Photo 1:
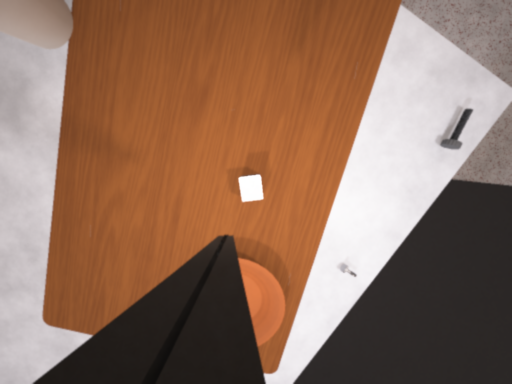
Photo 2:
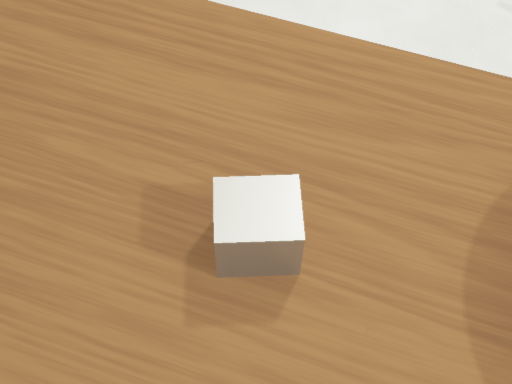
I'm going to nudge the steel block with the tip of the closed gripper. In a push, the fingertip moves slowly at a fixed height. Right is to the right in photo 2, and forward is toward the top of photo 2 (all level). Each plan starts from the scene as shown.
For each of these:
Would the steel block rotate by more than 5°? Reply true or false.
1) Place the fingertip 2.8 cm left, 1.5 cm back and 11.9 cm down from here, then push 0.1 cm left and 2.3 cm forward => true
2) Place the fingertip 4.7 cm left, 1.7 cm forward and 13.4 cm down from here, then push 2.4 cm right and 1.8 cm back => true
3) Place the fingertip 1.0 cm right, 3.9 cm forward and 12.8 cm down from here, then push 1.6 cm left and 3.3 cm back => true
